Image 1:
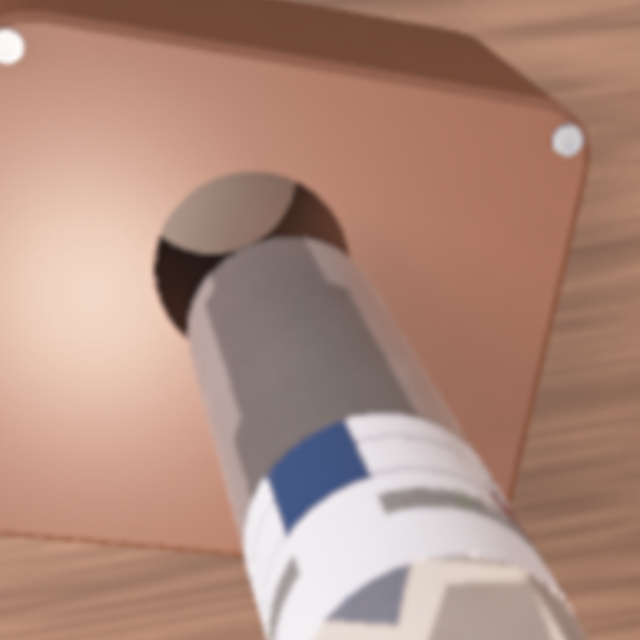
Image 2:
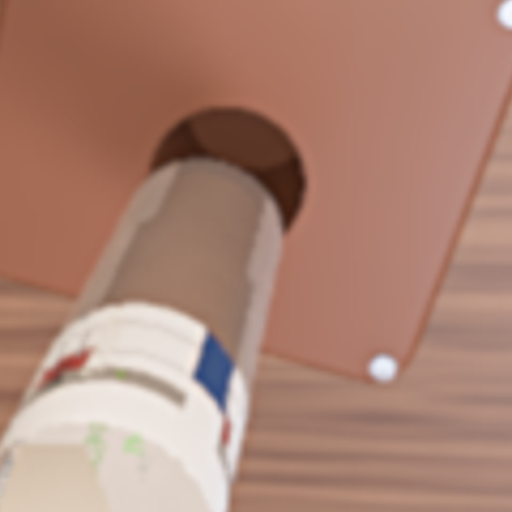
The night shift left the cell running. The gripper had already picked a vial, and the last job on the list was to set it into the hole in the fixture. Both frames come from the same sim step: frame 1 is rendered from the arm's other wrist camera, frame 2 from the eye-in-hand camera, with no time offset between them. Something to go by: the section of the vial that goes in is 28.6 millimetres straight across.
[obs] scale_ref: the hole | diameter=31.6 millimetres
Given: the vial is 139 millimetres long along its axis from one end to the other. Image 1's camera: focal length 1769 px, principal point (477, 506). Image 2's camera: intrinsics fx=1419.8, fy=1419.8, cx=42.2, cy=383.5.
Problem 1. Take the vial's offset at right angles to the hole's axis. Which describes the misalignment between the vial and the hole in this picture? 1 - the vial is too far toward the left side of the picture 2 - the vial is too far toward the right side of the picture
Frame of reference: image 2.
1

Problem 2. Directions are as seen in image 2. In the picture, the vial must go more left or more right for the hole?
More right

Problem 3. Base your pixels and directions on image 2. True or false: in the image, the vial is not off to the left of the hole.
False
